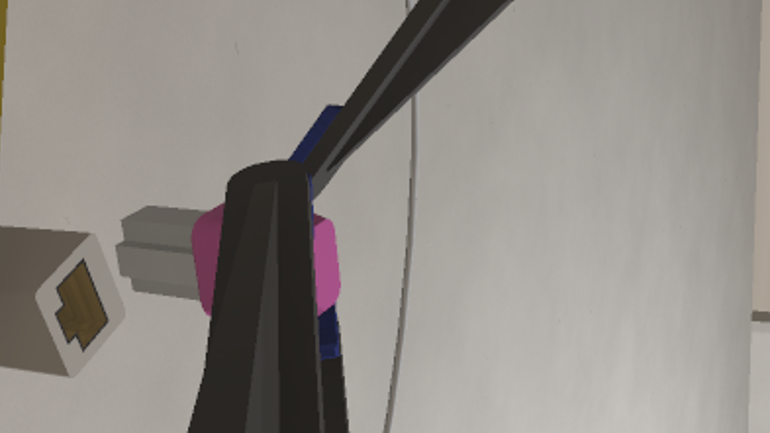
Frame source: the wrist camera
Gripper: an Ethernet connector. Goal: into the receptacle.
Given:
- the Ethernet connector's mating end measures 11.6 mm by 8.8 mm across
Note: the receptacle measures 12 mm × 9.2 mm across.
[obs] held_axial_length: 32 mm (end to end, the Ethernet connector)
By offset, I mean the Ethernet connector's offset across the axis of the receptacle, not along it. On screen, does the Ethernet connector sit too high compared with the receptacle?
Yes

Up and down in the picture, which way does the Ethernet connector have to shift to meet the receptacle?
Down

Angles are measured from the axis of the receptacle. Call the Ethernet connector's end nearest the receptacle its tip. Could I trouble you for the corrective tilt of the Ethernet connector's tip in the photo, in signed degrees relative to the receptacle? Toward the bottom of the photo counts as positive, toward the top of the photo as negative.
+2°

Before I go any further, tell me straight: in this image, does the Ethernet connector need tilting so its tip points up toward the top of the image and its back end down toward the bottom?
No

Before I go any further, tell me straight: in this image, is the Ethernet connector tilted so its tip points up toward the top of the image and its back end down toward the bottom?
Yes

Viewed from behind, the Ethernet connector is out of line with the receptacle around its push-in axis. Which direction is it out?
Clockwise

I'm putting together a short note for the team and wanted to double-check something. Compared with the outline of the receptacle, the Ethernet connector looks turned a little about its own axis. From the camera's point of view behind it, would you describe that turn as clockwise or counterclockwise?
Clockwise

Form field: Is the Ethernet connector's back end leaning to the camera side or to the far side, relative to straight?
The back end leans 3° to the camera side.

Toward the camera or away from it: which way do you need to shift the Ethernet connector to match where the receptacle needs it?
Away

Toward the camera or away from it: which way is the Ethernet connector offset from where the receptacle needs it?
Toward

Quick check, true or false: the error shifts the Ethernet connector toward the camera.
True
